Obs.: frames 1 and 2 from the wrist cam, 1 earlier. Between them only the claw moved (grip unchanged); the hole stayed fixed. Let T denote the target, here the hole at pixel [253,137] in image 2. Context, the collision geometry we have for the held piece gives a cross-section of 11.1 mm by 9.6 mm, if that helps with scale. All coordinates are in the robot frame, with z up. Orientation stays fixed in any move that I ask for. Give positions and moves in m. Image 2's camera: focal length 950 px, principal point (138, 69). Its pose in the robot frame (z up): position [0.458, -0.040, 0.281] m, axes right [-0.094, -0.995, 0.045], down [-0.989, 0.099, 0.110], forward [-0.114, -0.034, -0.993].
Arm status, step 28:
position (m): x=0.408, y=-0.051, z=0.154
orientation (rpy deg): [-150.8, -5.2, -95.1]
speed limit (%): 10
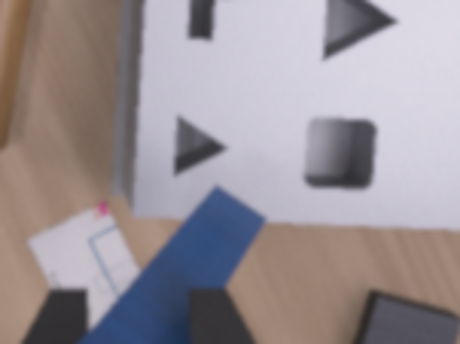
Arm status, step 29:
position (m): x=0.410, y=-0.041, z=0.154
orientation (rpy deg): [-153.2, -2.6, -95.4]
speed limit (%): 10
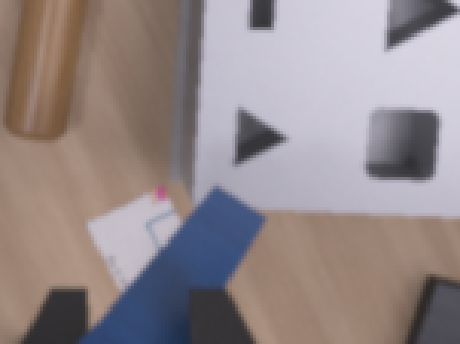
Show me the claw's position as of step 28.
x=0.408, y=-0.051, z=0.154
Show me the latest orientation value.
[-153.2, -2.6, -95.4]
